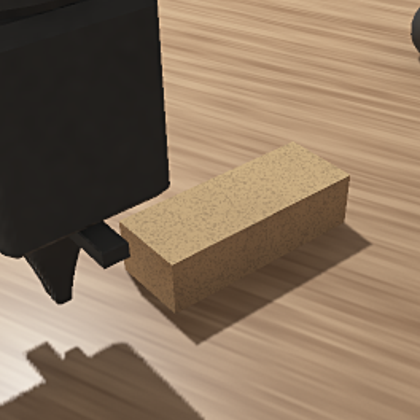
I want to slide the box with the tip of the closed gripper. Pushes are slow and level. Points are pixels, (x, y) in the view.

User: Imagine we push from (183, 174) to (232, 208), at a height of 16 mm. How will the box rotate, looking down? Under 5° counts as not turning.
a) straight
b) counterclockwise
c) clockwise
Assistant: a
